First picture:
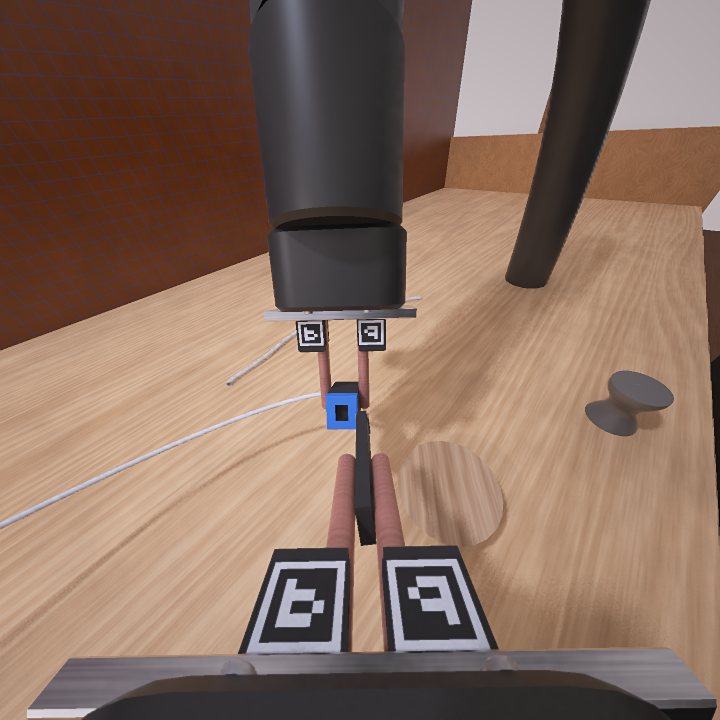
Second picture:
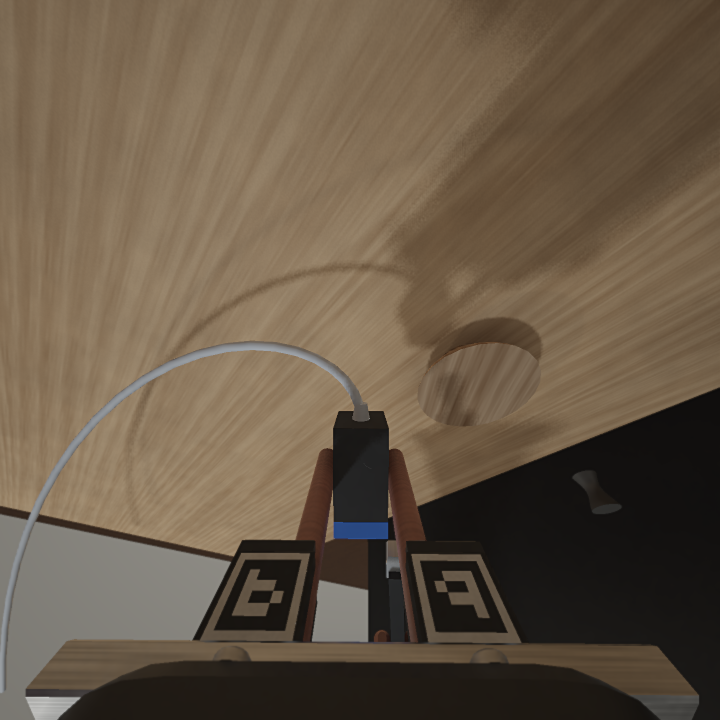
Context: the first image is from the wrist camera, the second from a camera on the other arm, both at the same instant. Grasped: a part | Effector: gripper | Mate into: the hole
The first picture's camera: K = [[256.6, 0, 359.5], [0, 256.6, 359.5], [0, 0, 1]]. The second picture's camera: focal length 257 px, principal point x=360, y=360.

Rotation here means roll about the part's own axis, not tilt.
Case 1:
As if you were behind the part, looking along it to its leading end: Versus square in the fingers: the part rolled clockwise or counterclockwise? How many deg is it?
6.4° counterclockwise
